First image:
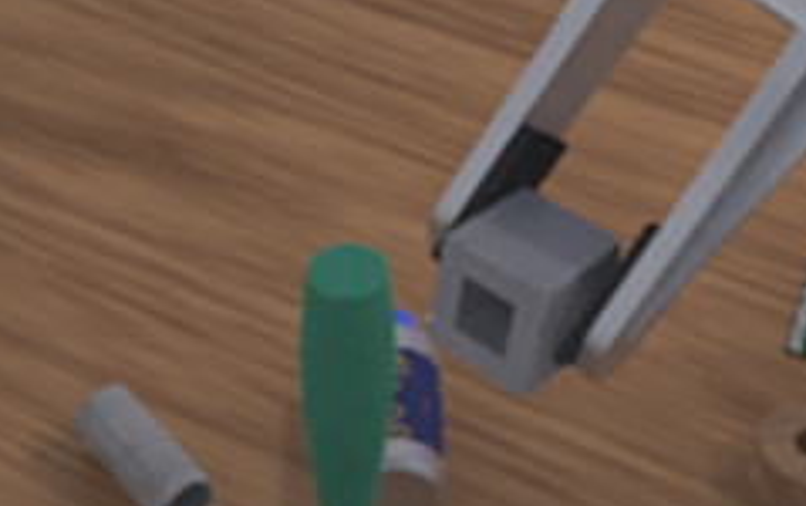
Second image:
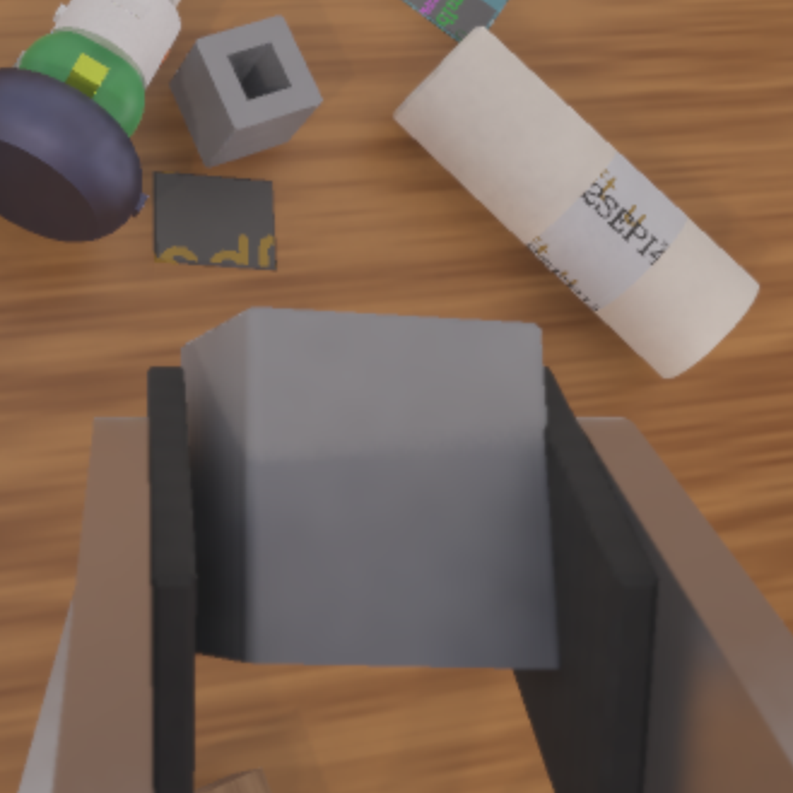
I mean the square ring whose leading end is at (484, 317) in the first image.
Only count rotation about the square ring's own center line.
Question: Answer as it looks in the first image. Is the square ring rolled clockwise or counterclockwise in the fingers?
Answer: Counterclockwise
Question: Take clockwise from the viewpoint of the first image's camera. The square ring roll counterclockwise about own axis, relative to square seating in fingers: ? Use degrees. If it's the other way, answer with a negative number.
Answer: 11.6
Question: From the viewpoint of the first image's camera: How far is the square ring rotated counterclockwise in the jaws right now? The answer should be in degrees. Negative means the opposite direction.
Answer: 11.6
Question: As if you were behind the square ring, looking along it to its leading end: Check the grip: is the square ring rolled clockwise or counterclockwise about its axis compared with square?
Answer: Clockwise
